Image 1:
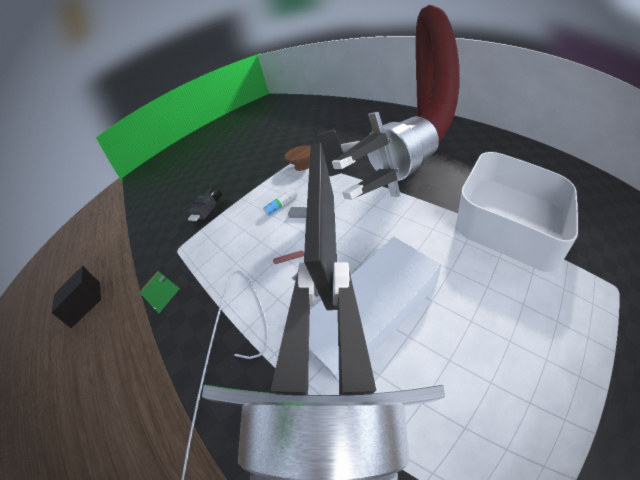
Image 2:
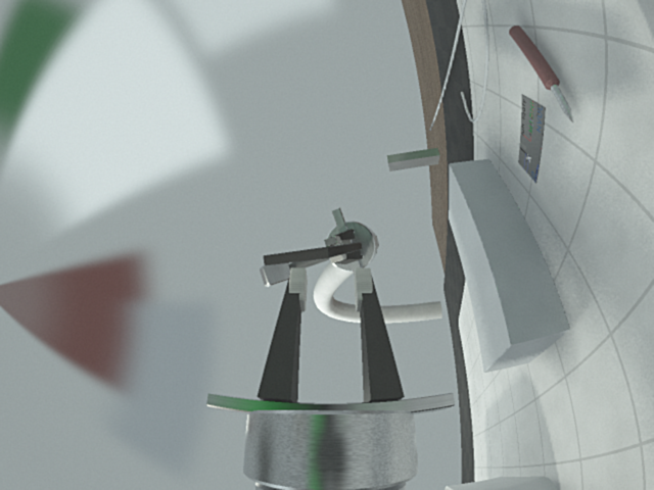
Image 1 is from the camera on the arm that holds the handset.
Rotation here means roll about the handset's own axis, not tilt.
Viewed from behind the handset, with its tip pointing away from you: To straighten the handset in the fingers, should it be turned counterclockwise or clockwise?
Clockwise
